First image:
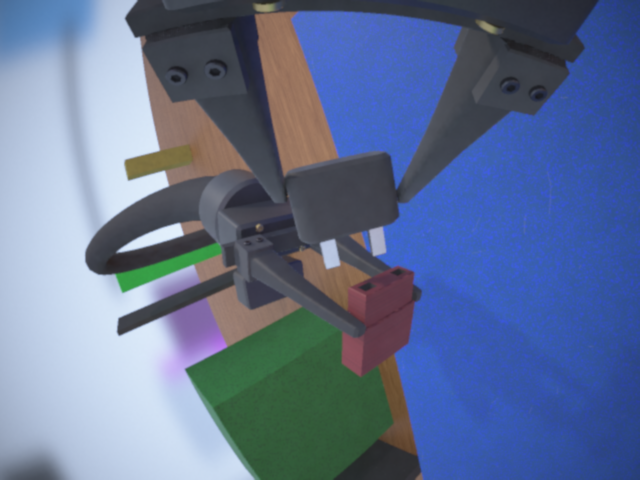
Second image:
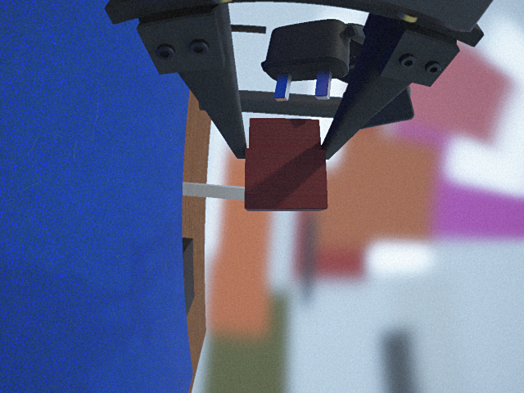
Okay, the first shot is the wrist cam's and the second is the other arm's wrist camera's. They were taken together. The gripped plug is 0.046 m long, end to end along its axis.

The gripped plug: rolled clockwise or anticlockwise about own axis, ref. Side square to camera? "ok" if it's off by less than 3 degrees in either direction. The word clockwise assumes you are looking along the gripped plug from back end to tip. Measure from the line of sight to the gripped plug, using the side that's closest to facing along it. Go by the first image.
anticlockwise

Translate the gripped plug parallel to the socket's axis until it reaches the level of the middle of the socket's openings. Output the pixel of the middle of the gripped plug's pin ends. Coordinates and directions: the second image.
[301, 113]

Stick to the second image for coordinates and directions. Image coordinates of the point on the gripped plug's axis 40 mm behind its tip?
[309, 37]

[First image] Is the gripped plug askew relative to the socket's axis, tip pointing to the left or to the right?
right

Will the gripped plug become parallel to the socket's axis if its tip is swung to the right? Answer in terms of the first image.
no

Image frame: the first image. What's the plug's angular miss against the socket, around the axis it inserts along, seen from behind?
30 degrees clockwise

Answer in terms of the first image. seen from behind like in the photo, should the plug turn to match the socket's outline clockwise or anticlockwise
anticlockwise

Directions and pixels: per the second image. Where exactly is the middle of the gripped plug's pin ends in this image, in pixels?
[300, 98]

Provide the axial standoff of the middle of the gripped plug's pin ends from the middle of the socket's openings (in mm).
8.3 mm

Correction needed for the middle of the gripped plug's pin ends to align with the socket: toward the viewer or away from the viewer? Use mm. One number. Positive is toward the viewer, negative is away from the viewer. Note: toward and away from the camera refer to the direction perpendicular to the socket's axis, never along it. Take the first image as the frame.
+1.4

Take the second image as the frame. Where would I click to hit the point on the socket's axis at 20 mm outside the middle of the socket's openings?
[282, 89]

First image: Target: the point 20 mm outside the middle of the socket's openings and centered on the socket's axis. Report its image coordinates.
[386, 237]

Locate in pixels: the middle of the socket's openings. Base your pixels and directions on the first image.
[383, 278]

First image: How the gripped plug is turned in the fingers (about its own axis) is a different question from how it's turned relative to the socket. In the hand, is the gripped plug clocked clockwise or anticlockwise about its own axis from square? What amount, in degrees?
anticlockwise, 9 degrees

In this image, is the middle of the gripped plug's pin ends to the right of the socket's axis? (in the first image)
no

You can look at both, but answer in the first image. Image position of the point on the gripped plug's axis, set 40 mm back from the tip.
[339, 173]

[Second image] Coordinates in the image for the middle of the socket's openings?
[283, 122]

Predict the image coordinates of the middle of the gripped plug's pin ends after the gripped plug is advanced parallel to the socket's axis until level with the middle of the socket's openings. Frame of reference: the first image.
[355, 276]

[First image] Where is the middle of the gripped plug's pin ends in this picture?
[356, 259]

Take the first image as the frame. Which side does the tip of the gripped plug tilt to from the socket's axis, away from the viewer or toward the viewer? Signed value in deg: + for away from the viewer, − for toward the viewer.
+4

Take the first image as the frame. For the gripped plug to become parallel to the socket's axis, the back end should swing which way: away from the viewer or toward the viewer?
away

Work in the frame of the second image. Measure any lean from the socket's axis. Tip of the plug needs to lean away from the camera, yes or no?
No

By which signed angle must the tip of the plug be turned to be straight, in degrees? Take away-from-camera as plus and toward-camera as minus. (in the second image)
-4°
